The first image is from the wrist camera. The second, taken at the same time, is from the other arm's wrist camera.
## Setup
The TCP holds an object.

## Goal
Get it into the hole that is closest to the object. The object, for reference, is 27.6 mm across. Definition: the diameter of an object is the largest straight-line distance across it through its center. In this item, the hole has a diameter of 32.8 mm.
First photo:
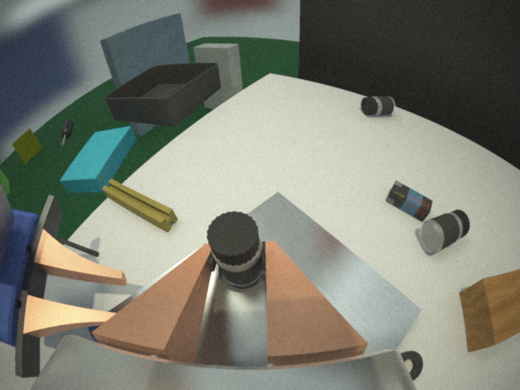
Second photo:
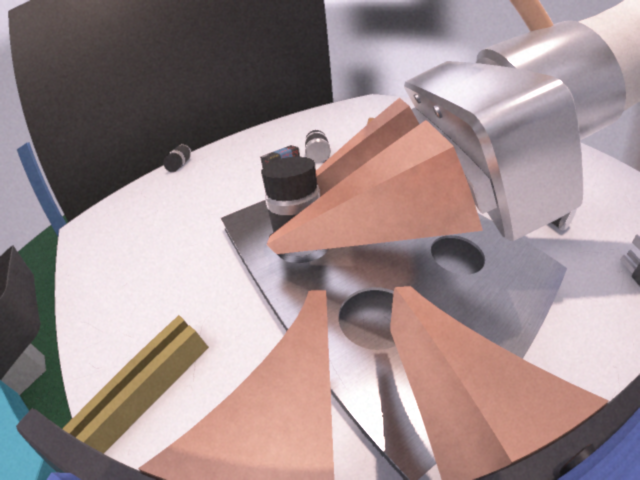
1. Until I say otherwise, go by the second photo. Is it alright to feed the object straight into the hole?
Yes. It's lined up and straight, so guide it straight in.
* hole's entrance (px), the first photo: x=242, y=269
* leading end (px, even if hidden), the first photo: x=242, y=268
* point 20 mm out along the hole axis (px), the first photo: x=238, y=257
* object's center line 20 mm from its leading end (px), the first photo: x=238, y=255
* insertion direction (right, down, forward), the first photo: [0.05, 0.64, 0.76]
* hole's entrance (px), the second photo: x=302, y=243
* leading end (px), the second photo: x=300, y=243
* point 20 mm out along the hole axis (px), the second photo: x=297, y=214
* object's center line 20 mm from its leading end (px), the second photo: x=295, y=213
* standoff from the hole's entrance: 0 mm
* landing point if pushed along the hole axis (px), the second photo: x=300, y=243
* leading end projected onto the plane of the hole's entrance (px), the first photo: x=242, y=268

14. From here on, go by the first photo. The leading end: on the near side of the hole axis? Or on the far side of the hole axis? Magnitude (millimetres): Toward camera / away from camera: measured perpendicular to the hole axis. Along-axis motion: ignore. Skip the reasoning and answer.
1 mm to the far side

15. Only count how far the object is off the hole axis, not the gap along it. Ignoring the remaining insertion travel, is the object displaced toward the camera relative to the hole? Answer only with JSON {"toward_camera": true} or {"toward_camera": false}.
{"toward_camera": false}

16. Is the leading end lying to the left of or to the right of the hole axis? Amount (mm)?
0 mm
